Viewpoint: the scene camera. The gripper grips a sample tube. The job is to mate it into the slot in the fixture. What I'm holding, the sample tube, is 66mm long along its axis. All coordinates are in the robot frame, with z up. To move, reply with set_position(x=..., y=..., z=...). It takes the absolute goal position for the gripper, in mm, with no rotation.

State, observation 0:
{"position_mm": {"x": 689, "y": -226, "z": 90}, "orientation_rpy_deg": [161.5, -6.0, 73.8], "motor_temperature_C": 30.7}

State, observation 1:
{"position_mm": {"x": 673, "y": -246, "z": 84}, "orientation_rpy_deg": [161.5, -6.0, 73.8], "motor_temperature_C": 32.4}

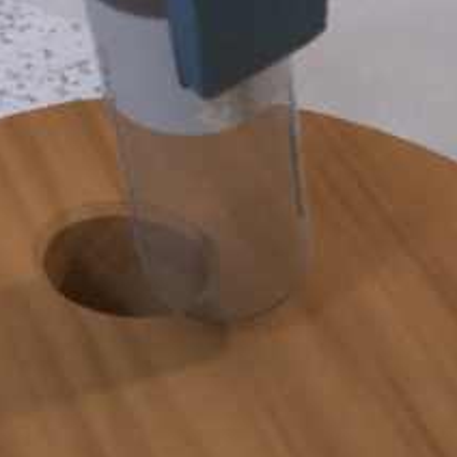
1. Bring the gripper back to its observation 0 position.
set_position(x=689, y=-226, z=90)
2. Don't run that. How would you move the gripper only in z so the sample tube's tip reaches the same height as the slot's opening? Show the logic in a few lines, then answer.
Now at {"x": 673, "y": -246, "z": 84}
Move by {"x": 0, "y": 0, "z": -6}
x: 673 + 0 = 673
y: -246 + 0 = -246
z: 84 - 6 = 78
Answer: set_position(x=673, y=-246, z=78)
